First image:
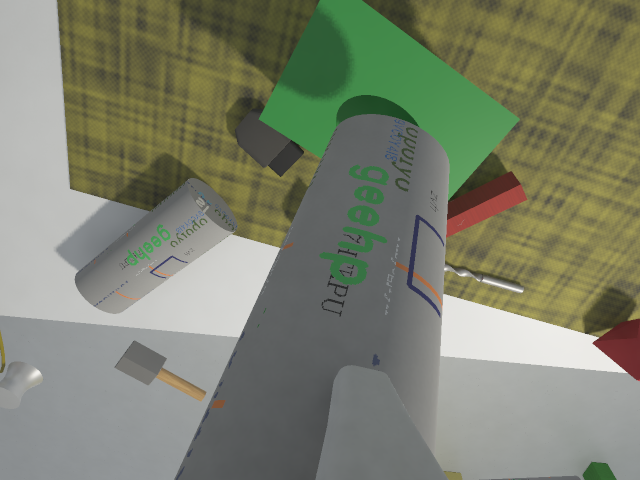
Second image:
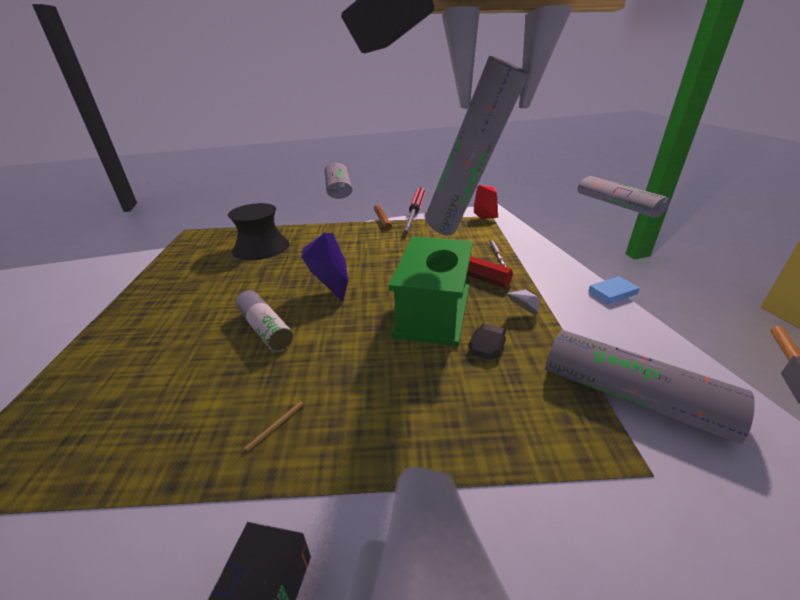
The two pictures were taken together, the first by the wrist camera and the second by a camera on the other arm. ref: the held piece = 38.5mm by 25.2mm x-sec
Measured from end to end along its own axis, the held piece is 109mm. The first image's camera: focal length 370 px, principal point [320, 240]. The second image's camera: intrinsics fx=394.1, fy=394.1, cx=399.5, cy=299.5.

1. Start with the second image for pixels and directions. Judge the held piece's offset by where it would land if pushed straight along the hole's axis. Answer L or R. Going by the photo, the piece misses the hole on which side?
L
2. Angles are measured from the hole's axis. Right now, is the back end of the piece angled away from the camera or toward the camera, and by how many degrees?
Toward the camera, 3 degrees
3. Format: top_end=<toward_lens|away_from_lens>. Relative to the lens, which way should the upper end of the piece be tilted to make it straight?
top_end=away_from_lens
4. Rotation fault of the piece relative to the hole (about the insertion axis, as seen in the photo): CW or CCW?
CCW
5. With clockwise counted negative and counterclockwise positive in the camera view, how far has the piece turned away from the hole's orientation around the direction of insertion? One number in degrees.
+13°
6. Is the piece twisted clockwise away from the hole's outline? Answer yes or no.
No
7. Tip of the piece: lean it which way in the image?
Right
